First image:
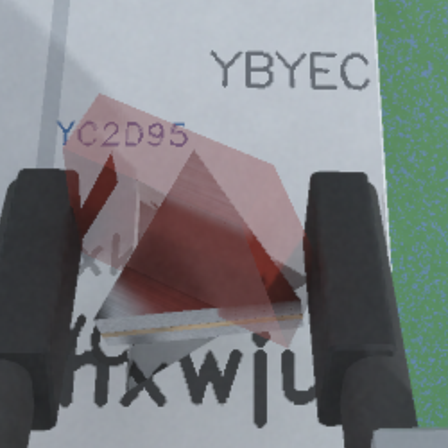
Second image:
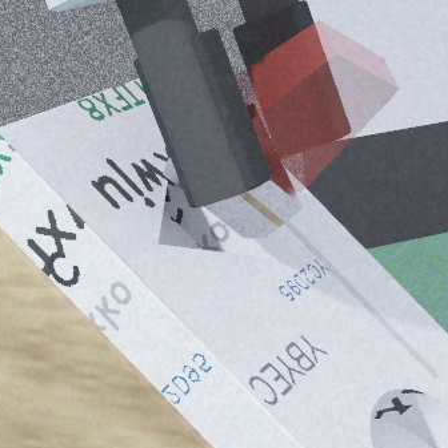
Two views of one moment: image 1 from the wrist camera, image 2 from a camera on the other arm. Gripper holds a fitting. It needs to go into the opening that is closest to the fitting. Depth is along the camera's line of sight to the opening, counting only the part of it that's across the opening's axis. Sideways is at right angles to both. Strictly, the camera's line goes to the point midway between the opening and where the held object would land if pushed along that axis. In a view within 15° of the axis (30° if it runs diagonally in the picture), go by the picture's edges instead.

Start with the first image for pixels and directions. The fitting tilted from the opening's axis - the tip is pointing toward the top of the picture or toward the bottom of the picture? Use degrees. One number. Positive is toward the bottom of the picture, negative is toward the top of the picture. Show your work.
Tip at (207, 292)
30 mm back along its center line: (182, 207)
If it were straight, that would be at (212, 240)
The difference has a component of 33.3 px toward the top of the picture
At about 7.69 px/mm, that's 33.3 / 7.69 = 4.3 mm
Its tail end leans asin(4.3 / 30) = 8° that way, so its tip points toward the bottom of the picture
So: +8

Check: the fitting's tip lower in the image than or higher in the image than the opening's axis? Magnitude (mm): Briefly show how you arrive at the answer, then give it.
Tip at (207, 292), opening at (192, 280)
Gap along the axis ≈ 7.2 mm
Pushed straight in, it lands at (207, 301)
Its miss has a component of 21.2 px toward the bottom of the picture
Scale that way ≈ 6.39 px/mm
Offset = 21.2 / 6.39 = 3.3 mm
So: Lower, 3.3 mm

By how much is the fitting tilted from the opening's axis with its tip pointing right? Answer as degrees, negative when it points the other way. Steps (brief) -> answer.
Tip at (207, 292)
30 mm back along its center line: (182, 207)
If it were straight, that would be at (212, 240)
The difference has a component of 31.5 px left
At about 7.8 px/mm, that's 31.5 / 7.8 = 4.0 mm
Its tail end leans asin(4.0 / 30) = 8° that way, so its tip points right
So: +8

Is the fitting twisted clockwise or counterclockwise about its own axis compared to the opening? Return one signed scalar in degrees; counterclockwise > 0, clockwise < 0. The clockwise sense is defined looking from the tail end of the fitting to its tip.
-27
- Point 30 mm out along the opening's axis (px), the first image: (193, 229)
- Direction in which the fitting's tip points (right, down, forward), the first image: [0.03, 0.60, 0.80]
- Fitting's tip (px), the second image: (204, 187)
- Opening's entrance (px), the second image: (202, 217)
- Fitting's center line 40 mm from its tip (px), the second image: (344, 69)
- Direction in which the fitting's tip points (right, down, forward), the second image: [-0.72, 0.50, 0.48]
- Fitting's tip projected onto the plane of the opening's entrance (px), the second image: (186, 209)

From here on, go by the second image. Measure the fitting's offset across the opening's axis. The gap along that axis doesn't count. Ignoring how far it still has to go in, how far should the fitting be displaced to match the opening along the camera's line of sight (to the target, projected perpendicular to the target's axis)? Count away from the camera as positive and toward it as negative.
+1.7 mm
